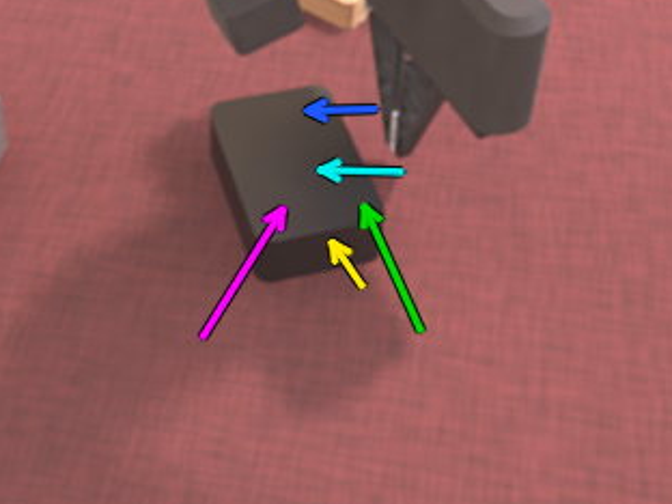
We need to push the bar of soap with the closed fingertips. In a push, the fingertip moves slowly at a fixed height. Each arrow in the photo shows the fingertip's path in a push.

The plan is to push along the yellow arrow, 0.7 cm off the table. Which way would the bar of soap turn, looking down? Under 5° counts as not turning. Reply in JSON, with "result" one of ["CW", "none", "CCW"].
{"result": "none"}
